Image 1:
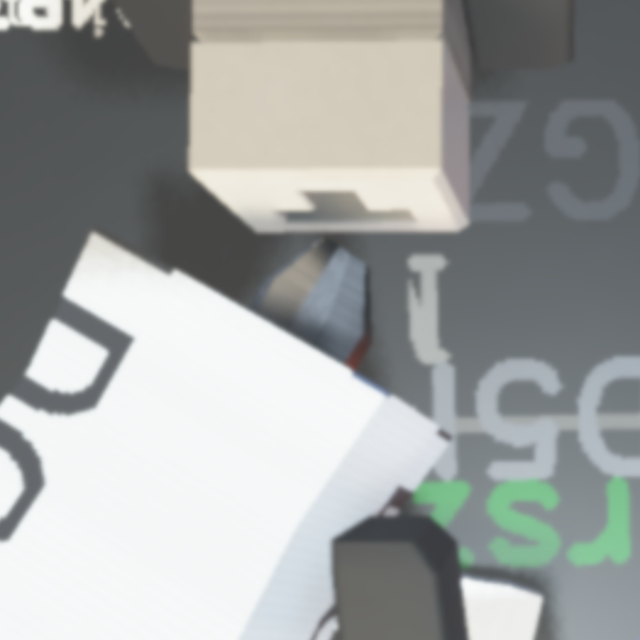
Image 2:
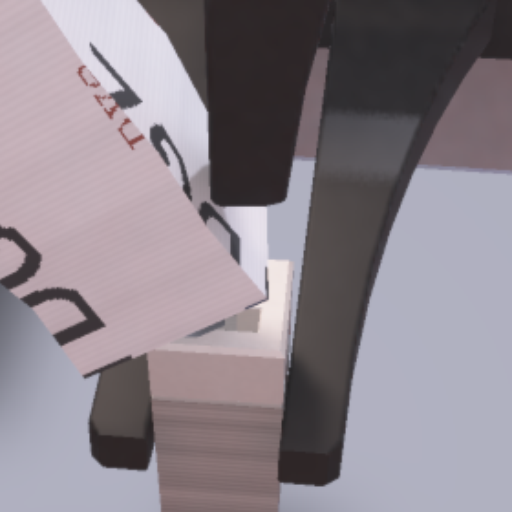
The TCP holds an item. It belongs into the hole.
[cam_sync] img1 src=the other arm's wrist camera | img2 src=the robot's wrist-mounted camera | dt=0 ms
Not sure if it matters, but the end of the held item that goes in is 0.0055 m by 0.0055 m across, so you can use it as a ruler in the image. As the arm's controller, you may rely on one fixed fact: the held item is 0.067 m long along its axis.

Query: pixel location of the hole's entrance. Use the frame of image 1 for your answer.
(338, 207)
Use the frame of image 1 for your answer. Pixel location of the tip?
(340, 248)
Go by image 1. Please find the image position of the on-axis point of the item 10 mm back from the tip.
(230, 431)
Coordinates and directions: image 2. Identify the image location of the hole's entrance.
(222, 300)
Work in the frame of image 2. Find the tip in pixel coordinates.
(210, 320)
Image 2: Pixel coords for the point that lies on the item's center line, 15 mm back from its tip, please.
(97, 181)
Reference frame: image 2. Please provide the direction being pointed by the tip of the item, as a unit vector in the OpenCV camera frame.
[0.51, 0.56, 0.66]
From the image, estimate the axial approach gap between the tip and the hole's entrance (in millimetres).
1.2
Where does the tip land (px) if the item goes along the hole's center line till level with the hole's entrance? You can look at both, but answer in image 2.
(211, 331)
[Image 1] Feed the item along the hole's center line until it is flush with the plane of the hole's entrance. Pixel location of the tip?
(340, 223)
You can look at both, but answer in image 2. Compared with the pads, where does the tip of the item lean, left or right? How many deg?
30.0 degrees right
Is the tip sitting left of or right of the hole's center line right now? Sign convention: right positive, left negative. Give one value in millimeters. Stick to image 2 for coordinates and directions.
-0.9
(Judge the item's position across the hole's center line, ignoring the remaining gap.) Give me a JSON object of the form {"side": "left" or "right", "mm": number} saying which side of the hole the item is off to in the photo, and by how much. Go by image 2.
{"side": "left", "mm": 0.9}
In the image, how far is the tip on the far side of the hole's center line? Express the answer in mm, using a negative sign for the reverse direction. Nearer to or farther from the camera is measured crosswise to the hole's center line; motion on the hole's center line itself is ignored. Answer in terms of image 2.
-3.3
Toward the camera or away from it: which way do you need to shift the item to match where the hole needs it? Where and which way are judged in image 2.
Away
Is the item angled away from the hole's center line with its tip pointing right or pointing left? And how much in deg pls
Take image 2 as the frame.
30.0 degrees right
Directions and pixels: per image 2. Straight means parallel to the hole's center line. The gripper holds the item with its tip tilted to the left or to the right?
The tip is tilted to the right.
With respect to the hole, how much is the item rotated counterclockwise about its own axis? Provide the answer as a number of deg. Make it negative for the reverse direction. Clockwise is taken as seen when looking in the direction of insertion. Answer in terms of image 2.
6.2
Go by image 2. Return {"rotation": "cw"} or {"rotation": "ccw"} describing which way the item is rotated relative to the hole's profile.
{"rotation": "ccw"}
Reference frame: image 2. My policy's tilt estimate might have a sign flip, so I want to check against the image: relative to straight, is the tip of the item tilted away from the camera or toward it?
The tip is tilted toward the camera.
